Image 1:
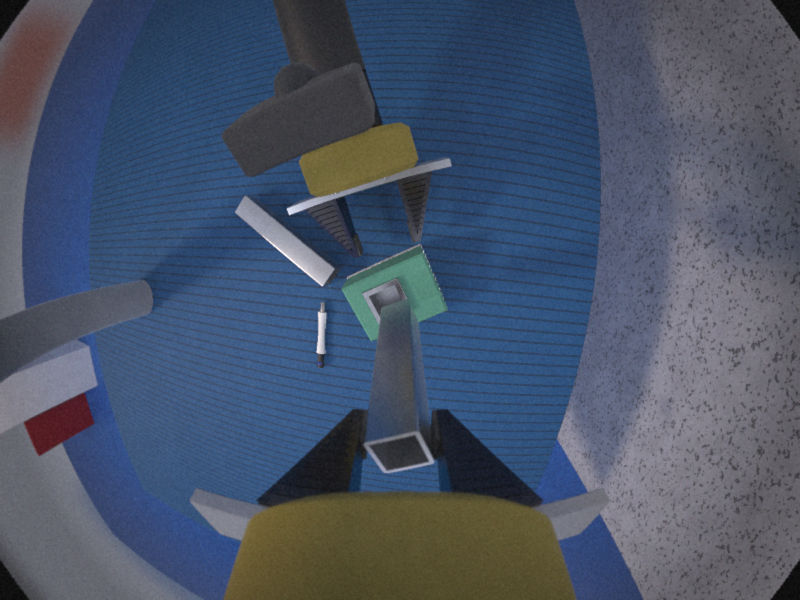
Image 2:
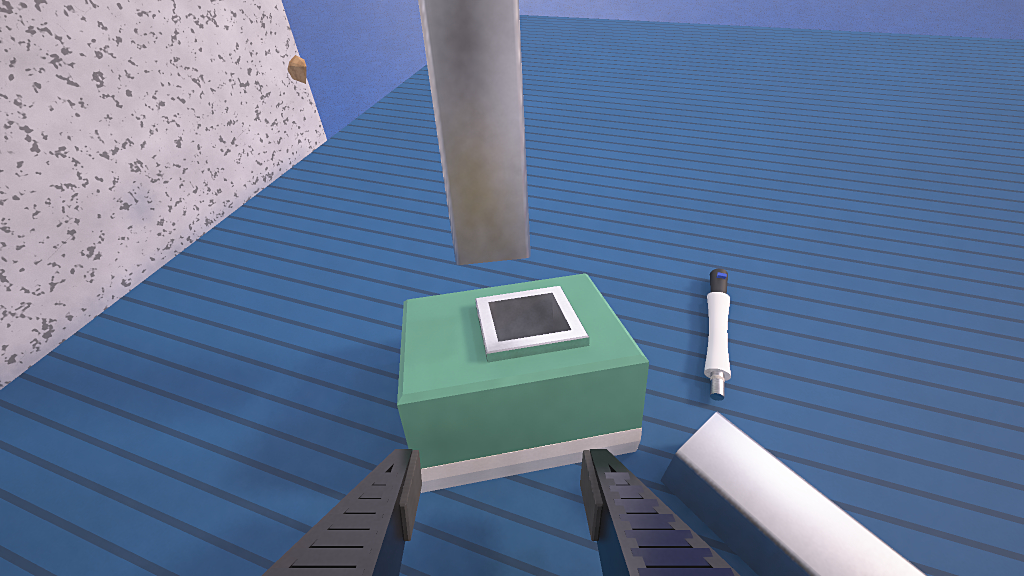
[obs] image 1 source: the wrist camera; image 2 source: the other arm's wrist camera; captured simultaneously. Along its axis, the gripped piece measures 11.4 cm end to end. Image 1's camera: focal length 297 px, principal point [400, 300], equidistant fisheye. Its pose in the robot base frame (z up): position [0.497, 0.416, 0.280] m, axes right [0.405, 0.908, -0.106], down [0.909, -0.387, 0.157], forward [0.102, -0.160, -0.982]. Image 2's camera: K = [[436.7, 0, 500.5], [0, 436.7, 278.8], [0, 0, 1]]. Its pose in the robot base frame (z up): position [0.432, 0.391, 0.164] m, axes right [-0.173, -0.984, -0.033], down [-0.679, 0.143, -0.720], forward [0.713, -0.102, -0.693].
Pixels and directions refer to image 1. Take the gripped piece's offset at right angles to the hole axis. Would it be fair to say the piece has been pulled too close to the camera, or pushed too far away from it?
pulled

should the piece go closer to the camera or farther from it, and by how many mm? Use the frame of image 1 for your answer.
farther from the camera, 0.8 mm
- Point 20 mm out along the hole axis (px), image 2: [524, 256]
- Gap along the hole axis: 22.9 mm
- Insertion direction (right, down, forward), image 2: [0.07, 0.87, 0.49]

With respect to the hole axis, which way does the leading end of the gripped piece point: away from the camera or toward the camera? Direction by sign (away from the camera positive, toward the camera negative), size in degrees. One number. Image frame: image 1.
0
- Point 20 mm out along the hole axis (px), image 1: [386, 314]
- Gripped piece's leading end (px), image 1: [400, 315]

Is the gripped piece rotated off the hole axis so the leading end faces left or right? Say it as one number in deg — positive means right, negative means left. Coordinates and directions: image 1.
0
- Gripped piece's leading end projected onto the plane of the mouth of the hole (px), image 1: [400, 302]
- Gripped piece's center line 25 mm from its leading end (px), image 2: [482, 156]
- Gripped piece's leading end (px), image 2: [491, 245]
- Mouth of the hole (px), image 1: [387, 302]

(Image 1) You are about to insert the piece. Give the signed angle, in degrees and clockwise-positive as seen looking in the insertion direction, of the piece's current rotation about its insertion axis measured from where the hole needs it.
+5°
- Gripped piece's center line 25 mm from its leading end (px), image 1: [400, 333]
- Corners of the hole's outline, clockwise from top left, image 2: [488, 302], [552, 292], [571, 330], [498, 341]
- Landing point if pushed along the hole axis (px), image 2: [497, 313]

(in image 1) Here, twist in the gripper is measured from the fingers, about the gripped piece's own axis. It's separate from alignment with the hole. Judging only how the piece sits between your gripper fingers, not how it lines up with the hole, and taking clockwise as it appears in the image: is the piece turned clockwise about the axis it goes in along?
No

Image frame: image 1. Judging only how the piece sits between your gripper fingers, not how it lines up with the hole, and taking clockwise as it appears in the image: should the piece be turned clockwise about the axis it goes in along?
Yes
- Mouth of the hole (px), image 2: [527, 315]
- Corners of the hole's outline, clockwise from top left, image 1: [368, 296], [394, 285], [406, 309], [381, 319]
